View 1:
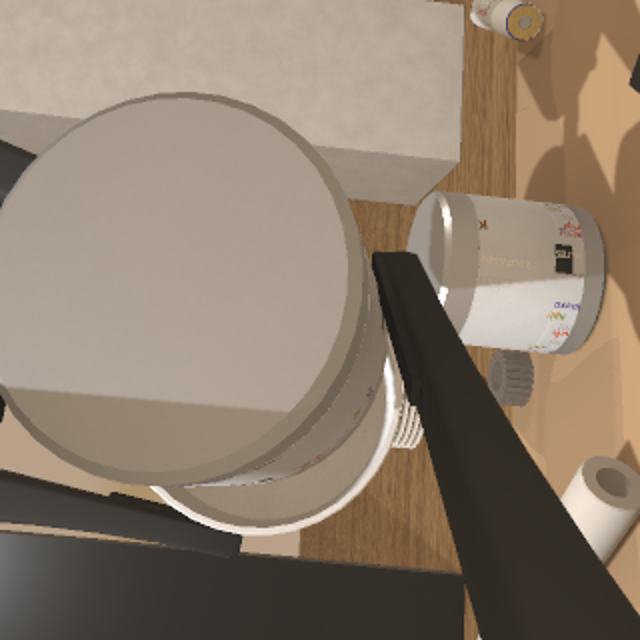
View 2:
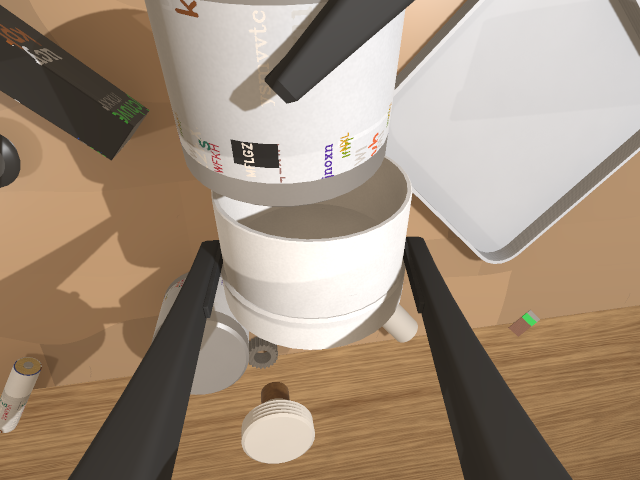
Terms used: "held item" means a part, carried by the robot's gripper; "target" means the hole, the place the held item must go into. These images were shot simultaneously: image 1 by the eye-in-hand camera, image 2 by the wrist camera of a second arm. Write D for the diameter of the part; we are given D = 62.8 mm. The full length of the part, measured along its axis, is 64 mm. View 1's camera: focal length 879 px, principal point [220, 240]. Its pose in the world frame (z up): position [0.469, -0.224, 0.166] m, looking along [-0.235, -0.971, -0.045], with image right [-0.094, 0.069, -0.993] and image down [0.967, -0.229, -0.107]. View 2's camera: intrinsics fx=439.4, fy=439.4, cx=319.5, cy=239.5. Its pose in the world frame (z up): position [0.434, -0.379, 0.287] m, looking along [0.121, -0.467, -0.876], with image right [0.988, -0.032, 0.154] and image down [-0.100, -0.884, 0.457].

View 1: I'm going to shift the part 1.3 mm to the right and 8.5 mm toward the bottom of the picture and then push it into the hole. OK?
No. Tilt the part's tail end 8 degrees to the right, pivoting on its leading end. Then make that move, and guide it straight in.
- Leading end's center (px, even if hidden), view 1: [244, 338]
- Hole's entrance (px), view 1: [255, 382]
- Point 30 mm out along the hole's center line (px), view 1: [245, 370]
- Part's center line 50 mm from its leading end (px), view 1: [181, 293]
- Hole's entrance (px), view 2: [311, 181]
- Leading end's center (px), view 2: [286, 145]
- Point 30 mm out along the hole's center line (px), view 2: [310, 95]
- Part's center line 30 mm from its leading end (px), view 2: [281, 50]
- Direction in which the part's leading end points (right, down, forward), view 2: [-0.01, 0.70, 0.71]
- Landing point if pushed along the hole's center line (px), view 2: [288, 186]
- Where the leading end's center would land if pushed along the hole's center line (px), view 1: [249, 347]
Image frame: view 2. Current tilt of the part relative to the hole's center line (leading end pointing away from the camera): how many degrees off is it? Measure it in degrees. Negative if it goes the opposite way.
8
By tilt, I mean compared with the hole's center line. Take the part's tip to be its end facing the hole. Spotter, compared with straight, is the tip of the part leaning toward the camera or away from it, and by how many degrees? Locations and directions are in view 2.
Away from the camera, 8°
